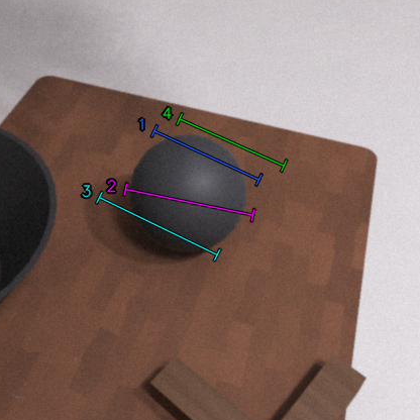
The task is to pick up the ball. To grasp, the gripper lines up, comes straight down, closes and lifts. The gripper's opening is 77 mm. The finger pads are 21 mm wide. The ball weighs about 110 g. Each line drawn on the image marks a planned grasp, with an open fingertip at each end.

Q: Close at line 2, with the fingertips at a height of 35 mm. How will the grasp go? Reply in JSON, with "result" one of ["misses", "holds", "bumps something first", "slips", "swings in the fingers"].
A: {"result": "holds"}
